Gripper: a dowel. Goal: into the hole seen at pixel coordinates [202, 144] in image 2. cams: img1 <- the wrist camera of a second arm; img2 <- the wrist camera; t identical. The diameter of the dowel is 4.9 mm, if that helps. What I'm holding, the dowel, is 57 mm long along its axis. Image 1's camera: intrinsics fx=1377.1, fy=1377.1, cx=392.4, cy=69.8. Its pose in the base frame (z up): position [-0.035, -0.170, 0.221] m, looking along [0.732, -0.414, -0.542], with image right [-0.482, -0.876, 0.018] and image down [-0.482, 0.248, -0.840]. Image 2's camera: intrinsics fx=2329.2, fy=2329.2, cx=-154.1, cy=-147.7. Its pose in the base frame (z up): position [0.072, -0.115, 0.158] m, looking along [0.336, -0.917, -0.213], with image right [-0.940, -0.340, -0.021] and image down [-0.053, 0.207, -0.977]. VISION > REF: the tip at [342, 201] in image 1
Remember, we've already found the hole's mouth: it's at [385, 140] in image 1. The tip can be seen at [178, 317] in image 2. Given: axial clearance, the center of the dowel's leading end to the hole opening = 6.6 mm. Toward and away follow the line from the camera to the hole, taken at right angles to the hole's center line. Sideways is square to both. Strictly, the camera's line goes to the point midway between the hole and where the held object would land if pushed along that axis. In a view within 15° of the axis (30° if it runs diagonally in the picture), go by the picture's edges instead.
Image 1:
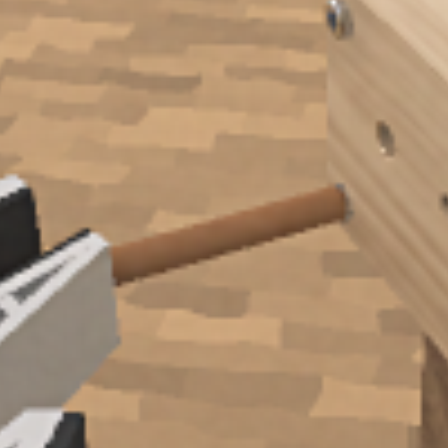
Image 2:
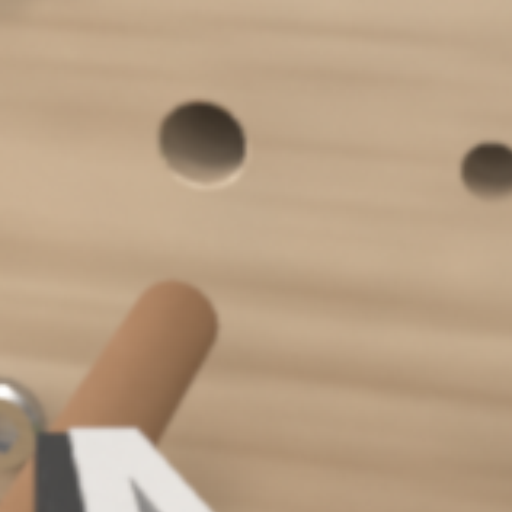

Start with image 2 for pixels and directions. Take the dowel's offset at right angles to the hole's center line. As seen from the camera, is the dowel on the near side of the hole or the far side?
far
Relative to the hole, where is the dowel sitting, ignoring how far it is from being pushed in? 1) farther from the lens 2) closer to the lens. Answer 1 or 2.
1
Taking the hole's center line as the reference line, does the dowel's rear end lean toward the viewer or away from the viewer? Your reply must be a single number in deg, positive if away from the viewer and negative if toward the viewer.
-1
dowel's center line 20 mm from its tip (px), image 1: [204, 241]
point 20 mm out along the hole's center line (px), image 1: [249, 182]
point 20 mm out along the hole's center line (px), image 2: [124, 271]
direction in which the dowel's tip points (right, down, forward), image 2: [0.36, -0.18, 0.92]
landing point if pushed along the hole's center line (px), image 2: [201, 273]
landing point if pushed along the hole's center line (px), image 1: [384, 188]
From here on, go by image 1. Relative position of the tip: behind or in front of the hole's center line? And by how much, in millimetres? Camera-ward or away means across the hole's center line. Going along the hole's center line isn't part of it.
5 mm behind
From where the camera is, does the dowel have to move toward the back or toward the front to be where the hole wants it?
front
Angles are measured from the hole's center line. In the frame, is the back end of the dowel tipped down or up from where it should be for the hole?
up
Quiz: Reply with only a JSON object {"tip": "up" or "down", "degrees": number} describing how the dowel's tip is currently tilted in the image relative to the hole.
{"tip": "down", "degrees": 2}
